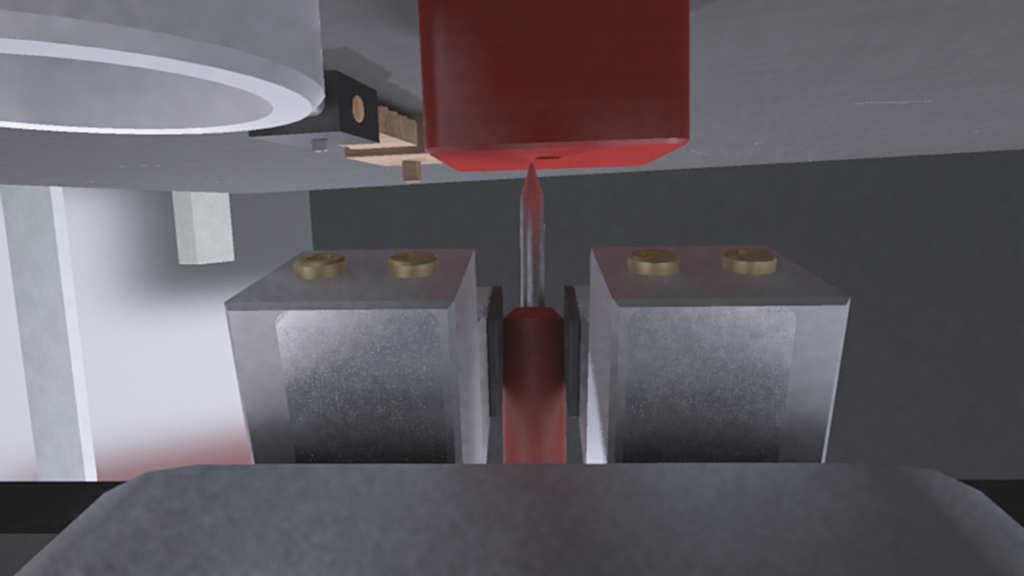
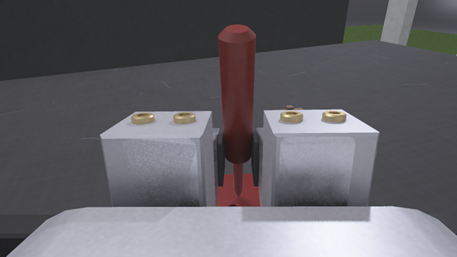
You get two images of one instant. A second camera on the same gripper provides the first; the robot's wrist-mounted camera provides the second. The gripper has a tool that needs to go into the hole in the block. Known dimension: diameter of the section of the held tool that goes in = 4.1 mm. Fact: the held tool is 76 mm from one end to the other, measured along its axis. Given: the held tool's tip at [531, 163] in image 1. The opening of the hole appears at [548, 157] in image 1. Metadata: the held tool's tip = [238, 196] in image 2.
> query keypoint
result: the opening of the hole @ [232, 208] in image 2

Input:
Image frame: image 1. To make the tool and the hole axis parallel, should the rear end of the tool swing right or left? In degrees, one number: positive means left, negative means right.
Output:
-1
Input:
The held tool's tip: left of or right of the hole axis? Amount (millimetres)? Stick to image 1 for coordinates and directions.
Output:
left, 2.8 mm
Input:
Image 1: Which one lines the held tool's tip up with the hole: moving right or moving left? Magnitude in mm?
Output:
right, 2.8 mm
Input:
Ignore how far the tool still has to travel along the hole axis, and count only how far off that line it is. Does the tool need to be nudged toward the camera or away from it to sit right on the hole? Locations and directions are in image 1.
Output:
Toward it
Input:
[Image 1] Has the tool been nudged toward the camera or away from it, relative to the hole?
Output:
Away from it
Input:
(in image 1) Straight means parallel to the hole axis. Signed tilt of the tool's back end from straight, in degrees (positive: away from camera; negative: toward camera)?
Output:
-12°
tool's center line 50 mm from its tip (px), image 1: [534, 454]
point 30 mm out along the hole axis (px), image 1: [552, 337]
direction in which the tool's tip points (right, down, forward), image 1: [-0.01, -1.00, 0.09]
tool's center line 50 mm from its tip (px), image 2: [237, 106]
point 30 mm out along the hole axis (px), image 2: [229, 149]
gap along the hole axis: 0.2 mm
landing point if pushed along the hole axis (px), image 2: [238, 196]
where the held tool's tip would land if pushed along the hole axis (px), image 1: [531, 162]
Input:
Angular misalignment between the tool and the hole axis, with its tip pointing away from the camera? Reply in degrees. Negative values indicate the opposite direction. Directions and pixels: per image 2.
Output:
+12
